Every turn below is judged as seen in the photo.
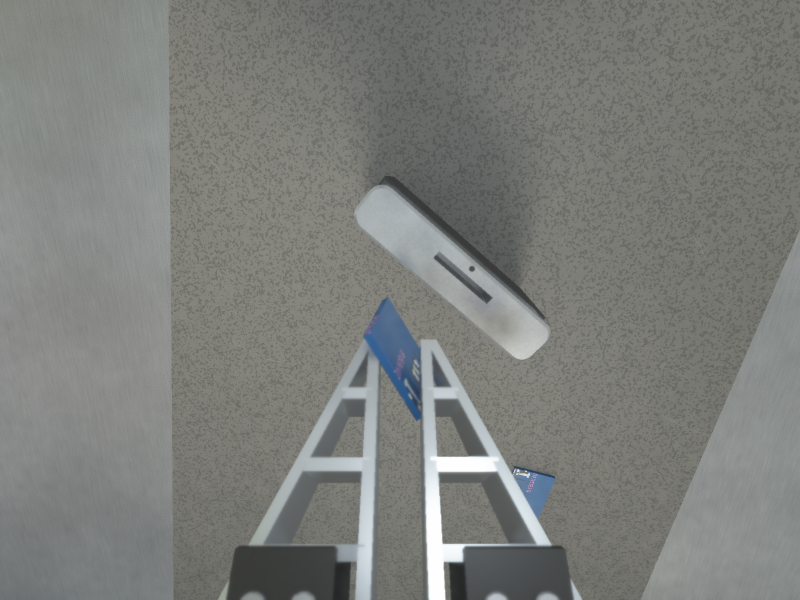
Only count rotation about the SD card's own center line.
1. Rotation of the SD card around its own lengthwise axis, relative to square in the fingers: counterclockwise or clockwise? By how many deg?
Counterclockwise, 31 deg
